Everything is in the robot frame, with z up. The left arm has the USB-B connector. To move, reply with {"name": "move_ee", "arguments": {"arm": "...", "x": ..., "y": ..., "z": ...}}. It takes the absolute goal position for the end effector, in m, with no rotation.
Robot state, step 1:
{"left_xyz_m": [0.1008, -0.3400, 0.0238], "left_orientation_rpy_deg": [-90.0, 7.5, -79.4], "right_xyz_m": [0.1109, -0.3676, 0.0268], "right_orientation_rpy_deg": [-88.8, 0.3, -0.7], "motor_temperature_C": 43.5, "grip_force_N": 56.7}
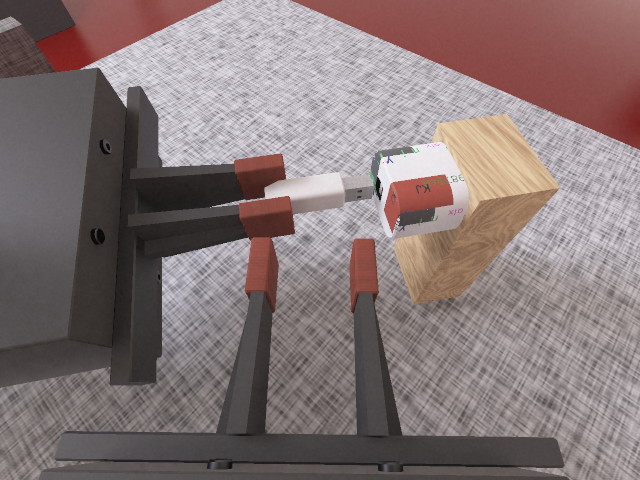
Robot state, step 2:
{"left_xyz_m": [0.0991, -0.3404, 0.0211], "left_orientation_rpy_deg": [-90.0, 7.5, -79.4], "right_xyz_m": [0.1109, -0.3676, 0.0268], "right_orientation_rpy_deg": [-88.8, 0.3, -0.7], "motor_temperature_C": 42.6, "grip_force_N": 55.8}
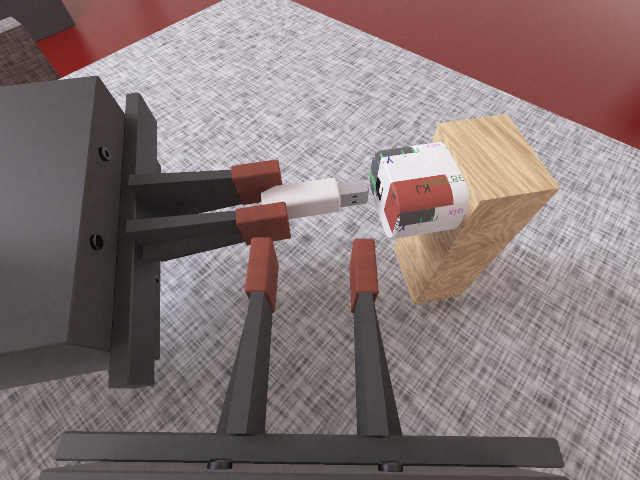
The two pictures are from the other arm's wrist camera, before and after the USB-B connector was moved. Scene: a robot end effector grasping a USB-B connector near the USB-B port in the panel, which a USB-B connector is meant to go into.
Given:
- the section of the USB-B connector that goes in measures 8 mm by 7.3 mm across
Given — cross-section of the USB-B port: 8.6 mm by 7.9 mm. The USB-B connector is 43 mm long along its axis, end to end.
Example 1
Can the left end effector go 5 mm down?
{"name": "move_ee", "arguments": {"arm": "left", "x": 0.0991, "y": -0.3404, "z": 0.0161}}
